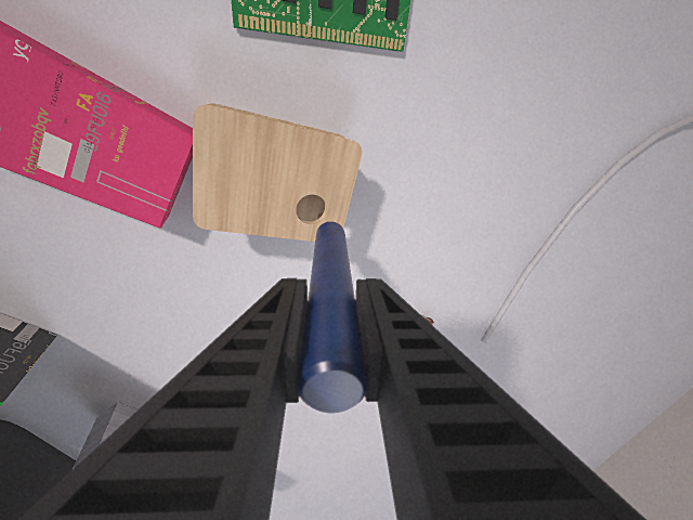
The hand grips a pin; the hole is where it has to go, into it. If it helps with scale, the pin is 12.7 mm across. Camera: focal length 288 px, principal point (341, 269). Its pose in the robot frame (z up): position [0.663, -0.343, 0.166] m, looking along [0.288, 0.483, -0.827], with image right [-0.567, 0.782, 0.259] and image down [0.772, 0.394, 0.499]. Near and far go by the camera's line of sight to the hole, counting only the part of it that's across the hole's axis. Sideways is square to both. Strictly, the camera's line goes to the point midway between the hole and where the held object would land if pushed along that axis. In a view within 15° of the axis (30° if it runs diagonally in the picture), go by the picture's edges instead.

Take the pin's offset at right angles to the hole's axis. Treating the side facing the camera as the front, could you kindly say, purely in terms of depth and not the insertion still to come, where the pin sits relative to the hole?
Behind it
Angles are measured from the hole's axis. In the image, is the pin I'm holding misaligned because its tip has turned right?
Yes
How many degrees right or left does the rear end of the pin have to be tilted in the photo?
9° right.
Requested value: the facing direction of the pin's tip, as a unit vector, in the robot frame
[-0.06, 0.23, -0.97]
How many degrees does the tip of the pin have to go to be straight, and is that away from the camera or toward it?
10°, toward the camera
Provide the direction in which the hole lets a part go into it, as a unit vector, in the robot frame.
[0.00, 0.00, -1.00]
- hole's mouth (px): (311, 209)
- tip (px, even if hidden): (330, 234)
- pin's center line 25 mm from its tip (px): (330, 257)
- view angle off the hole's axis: 21 degrees
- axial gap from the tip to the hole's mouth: 10 mm
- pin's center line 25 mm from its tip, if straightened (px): (346, 261)
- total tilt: 14 degrees
